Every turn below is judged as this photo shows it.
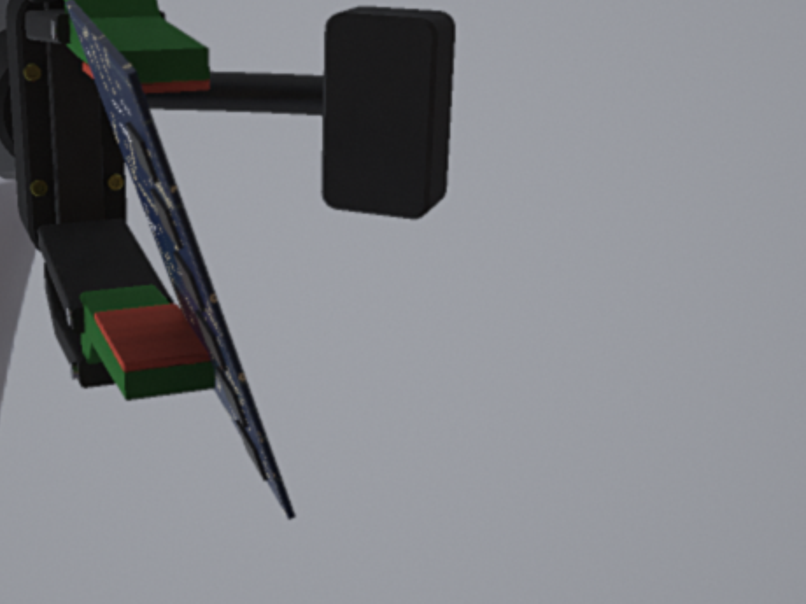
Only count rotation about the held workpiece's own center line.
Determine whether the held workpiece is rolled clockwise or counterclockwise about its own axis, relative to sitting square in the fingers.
Counterclockwise
